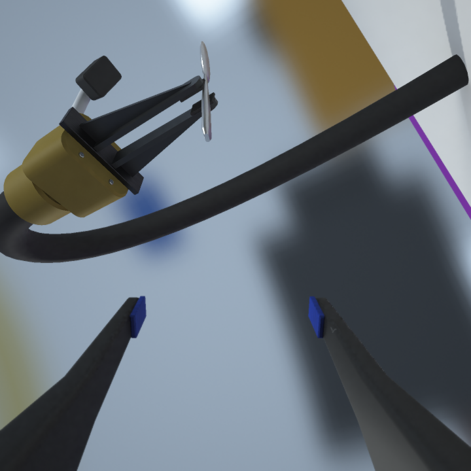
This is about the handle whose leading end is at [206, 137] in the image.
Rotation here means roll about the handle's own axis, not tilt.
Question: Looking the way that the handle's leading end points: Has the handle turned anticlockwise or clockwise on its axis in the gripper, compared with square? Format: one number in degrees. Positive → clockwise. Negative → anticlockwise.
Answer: -23

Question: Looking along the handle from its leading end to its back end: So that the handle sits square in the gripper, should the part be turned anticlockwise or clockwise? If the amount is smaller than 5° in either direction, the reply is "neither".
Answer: Anticlockwise
